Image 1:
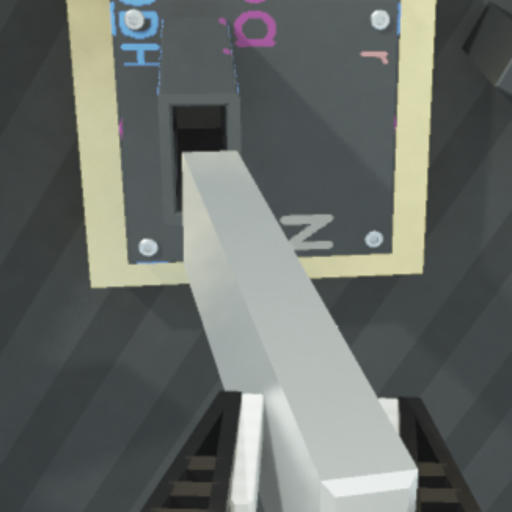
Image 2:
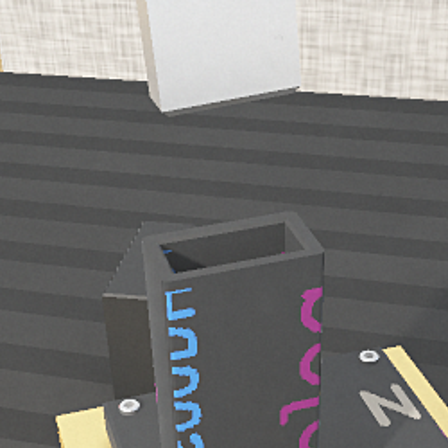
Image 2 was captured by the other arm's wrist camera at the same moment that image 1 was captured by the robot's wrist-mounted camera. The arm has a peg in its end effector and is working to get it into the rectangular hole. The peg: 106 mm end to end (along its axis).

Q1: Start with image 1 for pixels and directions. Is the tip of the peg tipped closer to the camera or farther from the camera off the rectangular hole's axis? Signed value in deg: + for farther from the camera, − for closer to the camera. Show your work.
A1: Tip at [209, 206]
50 mm back along its center line: [260, 326]
If it were straight, that would be at [217, 343]
The difference has a component of 12.5 px closer to the camera
At about 6.34 px/mm, that's 12.5 / 6.34 = 2.0 mm
Its rear end leans asin(2.0 / 50) = 2° that way, so its tip points farther from the camera
=> +2

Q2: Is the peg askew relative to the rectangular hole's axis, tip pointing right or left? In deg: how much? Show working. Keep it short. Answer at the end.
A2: Tip at [209, 206]
50 mm back along its center line: [260, 326]
If it were straight, that would be at [217, 343]
The difference has a component of 43.7 px right
At about 7.33 px/mm, that's 43.7 / 7.33 = 6.0 mm
Its rear end leans asin(6.0 / 50) = 7° that way, so its tip points left
=> 7 degrees left

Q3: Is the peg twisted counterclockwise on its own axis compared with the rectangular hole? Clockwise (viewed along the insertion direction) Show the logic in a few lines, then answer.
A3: Across its tip, its midline runs from [188, 207] to [229, 205]
Matched to the rectangular hole, that would run from [188, 208] to [229, 205]
So it's rolled about 2° clockwise
=> no

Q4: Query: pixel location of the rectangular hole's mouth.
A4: [201, 160]

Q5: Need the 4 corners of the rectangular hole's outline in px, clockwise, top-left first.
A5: [171, 107], [226, 106], [229, 211], [177, 213]

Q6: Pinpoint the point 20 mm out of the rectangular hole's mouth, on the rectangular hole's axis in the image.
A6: [203, 198]

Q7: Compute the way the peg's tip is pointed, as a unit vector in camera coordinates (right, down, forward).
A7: [-0.31, -0.37, 0.88]

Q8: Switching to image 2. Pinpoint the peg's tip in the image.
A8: [225, 98]

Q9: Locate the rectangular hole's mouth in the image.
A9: [231, 244]

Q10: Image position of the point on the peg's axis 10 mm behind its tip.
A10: [217, 29]

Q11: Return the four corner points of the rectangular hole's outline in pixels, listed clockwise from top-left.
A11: [159, 241], [284, 219], [305, 247], [174, 271]

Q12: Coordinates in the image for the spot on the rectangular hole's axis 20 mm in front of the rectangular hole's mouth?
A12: [227, 126]

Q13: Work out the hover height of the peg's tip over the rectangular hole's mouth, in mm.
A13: 24.0

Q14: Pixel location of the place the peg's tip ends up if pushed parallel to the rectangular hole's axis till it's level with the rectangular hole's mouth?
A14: [230, 242]

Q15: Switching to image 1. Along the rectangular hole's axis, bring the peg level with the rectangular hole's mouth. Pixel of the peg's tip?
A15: [206, 160]

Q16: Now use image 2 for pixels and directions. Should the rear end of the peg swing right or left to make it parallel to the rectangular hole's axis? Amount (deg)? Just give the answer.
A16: 4 degrees right

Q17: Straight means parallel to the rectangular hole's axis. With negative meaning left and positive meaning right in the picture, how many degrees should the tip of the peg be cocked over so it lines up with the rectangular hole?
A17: -4°

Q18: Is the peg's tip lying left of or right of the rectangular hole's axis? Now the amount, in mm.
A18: 0.2 mm left

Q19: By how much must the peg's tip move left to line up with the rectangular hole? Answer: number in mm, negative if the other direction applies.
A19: -0.2

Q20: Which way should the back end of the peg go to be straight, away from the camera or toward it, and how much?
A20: Toward the camera, 6 degrees.

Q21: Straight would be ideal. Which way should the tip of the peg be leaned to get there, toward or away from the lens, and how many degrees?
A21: Away from the lens, 6°
